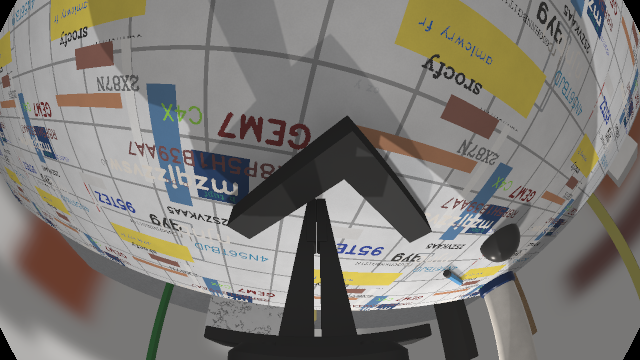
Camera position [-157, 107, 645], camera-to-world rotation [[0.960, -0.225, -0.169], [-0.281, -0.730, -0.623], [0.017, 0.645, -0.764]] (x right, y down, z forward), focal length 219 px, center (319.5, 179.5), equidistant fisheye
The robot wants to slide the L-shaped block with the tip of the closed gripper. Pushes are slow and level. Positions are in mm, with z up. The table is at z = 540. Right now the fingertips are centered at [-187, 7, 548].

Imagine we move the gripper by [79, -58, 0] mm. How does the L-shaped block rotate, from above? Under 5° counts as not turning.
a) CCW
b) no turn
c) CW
a

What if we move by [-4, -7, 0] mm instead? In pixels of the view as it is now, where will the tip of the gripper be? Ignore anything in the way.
[313, 213]

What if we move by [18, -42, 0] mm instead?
[354, 235]
